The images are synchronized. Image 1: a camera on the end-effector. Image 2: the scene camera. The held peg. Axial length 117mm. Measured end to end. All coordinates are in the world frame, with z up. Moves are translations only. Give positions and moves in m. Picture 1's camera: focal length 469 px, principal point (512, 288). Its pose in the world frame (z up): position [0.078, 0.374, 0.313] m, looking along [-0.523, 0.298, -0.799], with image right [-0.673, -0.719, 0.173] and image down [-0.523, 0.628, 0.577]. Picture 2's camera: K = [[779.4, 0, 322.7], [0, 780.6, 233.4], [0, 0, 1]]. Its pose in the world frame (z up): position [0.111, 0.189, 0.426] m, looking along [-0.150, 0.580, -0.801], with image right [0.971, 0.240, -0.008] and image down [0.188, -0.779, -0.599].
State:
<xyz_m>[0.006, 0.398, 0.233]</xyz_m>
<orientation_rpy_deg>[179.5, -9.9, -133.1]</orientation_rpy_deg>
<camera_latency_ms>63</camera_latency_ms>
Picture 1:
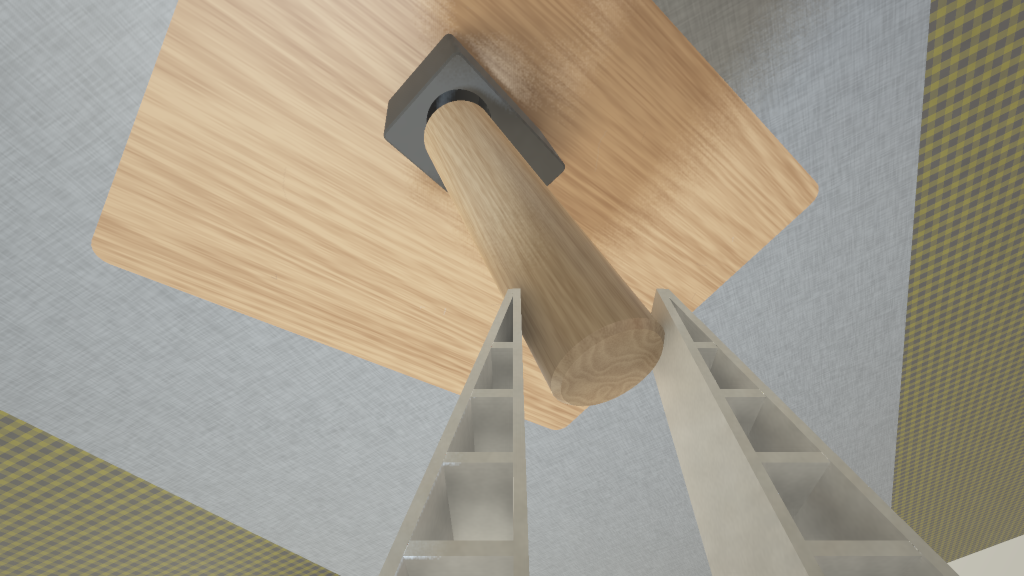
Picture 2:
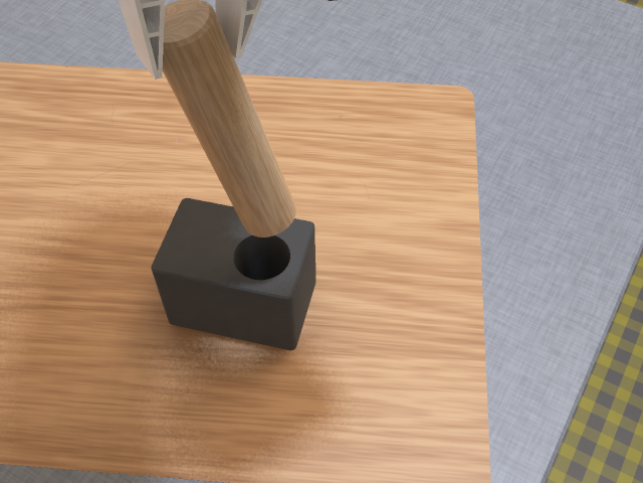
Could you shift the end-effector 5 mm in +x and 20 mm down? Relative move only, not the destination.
[0.005, 0.000, -0.020]
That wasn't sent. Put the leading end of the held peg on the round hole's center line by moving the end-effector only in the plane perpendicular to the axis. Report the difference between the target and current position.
[-0.008, 0.003, 0.000]
